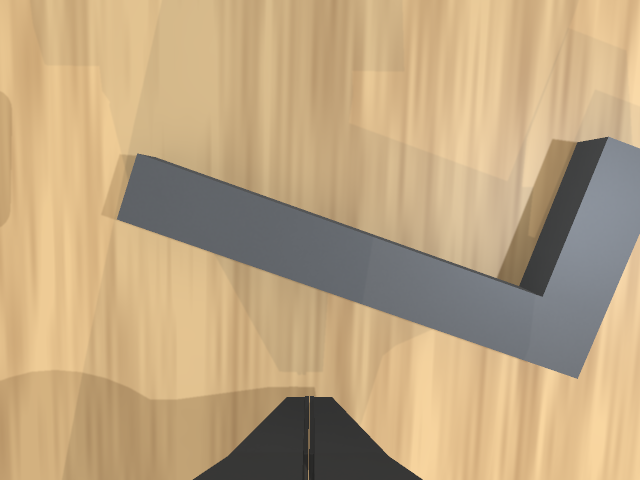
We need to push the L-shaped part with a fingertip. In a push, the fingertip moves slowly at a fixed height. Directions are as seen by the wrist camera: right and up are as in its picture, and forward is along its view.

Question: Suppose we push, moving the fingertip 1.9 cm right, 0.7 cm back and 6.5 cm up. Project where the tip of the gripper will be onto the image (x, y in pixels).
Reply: [379, 180]

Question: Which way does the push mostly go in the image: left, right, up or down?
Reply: up

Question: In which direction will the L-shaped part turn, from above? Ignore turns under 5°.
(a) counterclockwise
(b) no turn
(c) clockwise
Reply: c
